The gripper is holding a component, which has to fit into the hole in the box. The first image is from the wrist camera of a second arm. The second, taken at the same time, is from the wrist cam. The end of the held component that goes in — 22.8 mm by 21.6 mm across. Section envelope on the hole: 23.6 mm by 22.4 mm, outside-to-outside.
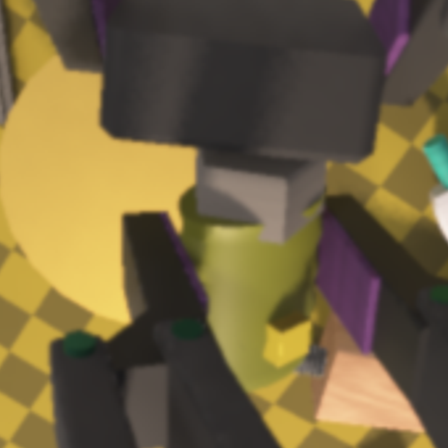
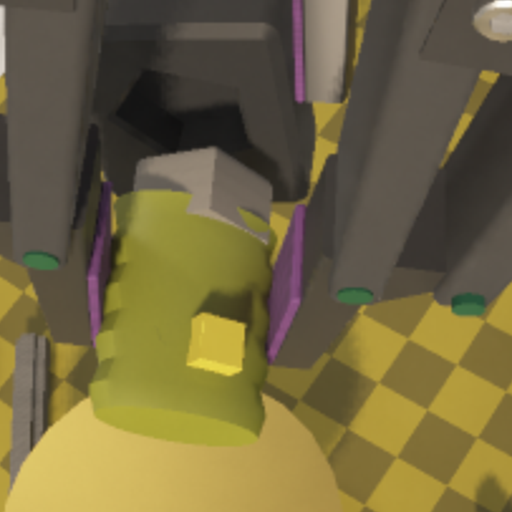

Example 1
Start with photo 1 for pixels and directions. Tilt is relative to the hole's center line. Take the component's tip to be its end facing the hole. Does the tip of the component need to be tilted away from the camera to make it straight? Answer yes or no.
yes

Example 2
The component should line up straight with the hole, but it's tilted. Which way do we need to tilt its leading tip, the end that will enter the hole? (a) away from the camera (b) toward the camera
a

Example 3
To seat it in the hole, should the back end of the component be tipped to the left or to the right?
left

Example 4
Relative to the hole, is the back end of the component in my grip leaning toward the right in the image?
Yes

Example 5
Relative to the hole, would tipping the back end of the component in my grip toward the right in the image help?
No

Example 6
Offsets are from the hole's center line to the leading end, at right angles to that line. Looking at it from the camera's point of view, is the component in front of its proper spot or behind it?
behind

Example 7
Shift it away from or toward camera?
Toward

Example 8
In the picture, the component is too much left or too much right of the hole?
Too much right

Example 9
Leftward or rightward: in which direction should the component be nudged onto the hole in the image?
Leftward

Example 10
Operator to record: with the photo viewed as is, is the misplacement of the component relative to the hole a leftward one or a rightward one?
Rightward
